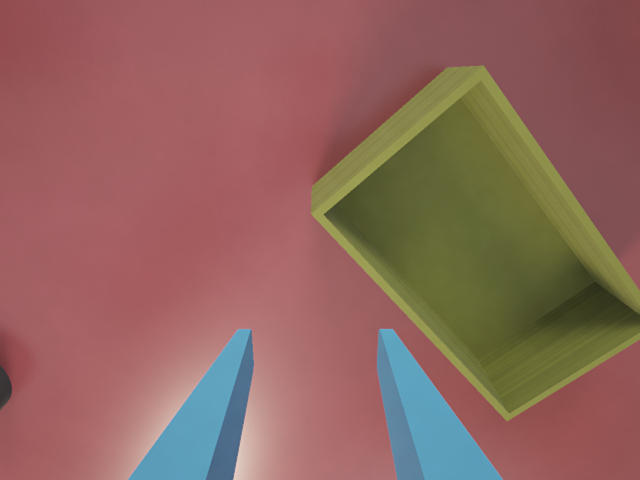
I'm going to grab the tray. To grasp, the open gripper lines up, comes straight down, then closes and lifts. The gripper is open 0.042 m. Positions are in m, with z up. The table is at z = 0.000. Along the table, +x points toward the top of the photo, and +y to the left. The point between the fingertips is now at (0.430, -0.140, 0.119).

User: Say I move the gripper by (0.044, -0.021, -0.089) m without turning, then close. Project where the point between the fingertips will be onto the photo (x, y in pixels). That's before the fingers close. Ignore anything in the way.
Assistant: (358, 164)

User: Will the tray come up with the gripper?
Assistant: Yes
